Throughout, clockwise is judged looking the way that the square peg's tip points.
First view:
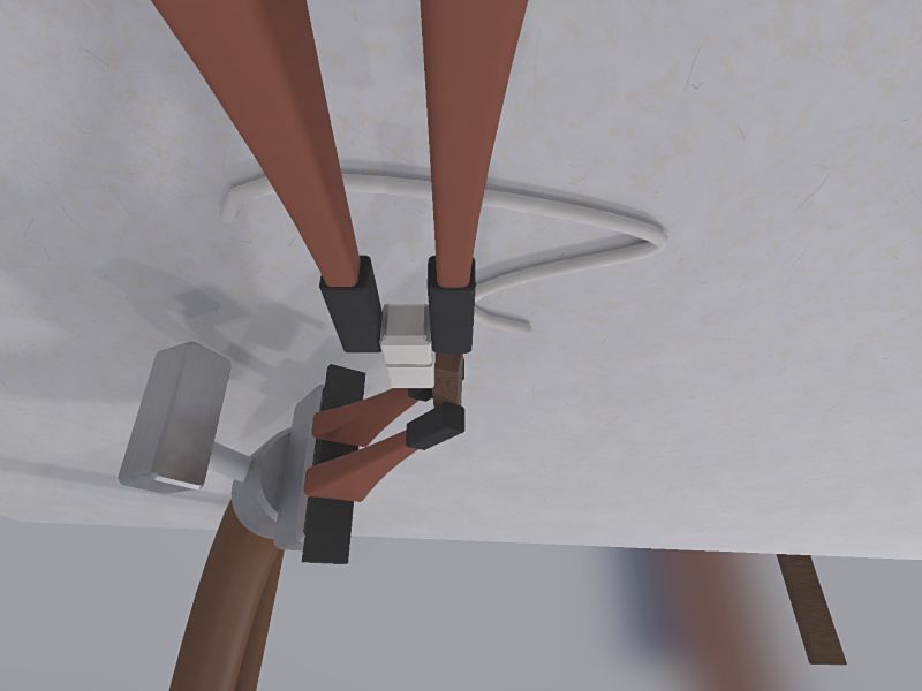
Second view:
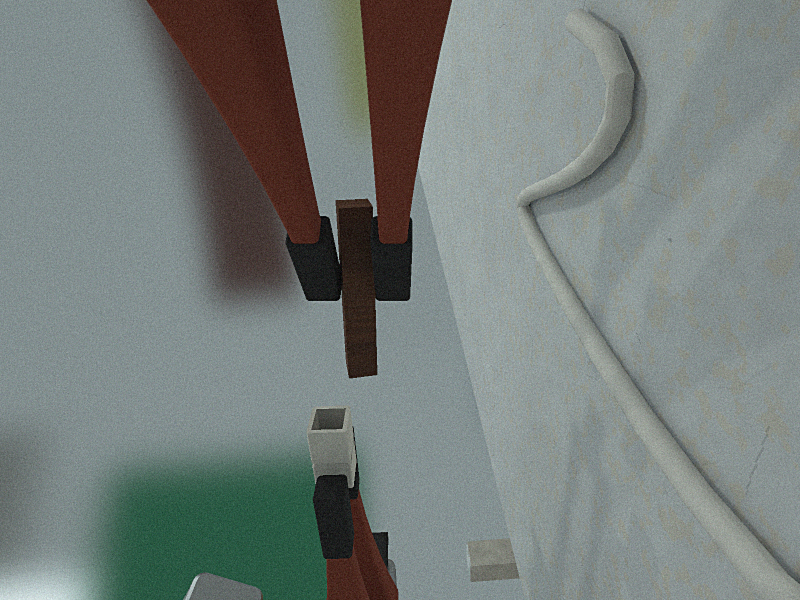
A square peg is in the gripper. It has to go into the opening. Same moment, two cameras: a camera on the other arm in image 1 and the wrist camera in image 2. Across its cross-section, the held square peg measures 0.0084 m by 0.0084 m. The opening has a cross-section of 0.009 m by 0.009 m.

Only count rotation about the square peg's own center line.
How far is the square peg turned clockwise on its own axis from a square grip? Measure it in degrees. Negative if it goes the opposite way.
-12

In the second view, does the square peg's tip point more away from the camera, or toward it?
Away
